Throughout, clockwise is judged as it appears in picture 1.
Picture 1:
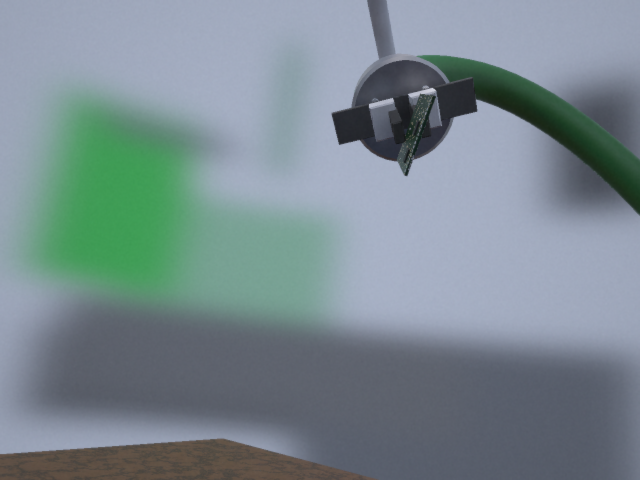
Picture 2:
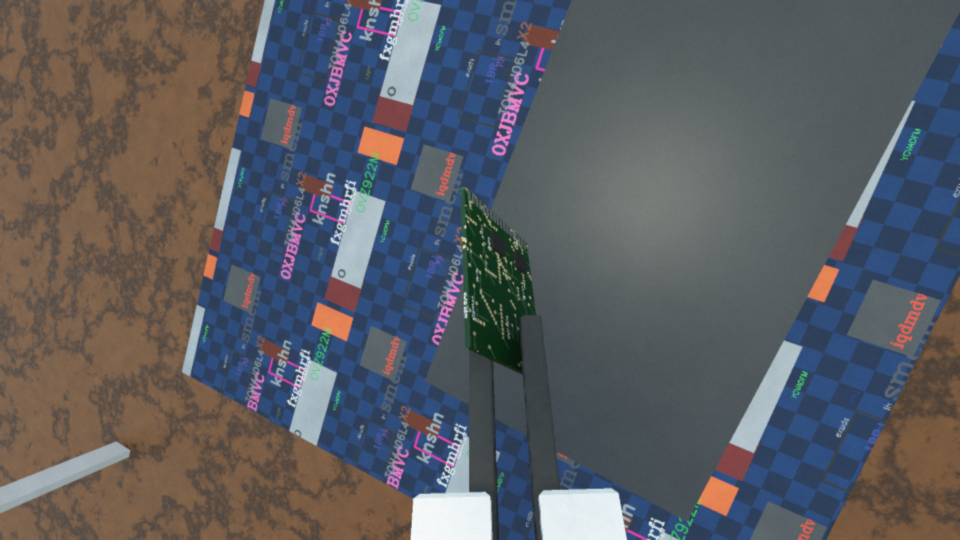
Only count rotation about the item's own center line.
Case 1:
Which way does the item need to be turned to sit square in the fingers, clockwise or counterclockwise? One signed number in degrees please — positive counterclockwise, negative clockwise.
31
